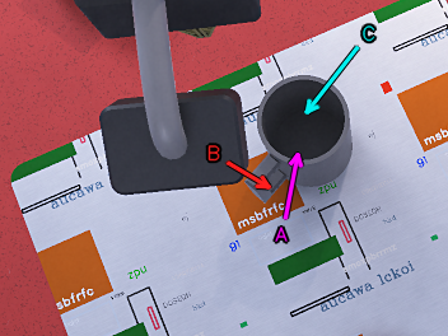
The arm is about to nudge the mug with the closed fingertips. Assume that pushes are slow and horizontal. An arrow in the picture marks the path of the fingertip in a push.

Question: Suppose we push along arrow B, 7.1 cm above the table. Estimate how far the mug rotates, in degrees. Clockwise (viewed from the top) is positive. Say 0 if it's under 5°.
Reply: -20
